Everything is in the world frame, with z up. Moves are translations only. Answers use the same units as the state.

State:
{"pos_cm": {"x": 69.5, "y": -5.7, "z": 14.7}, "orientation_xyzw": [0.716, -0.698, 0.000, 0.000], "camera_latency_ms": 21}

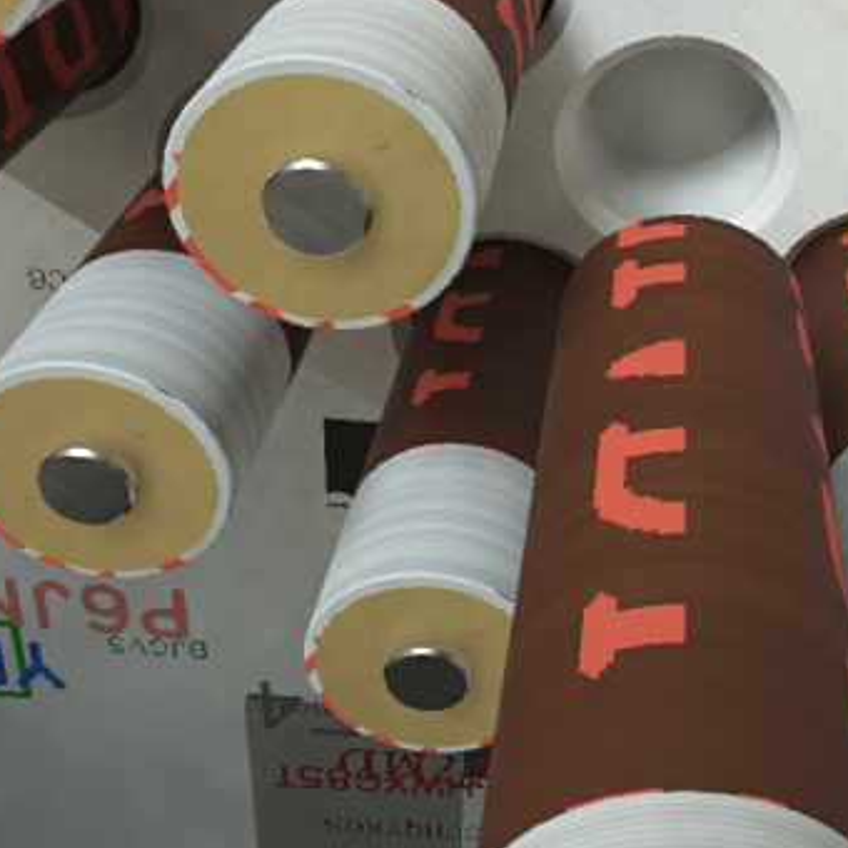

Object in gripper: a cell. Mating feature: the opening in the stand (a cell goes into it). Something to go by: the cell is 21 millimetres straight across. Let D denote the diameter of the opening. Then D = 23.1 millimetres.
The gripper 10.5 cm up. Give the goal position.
{"x": 69.5, "y": -5.7, "z": 25.2}

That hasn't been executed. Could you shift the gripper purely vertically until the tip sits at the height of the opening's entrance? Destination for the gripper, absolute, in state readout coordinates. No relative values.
{"x": 69.5, "y": -5.7, "z": 11.4}
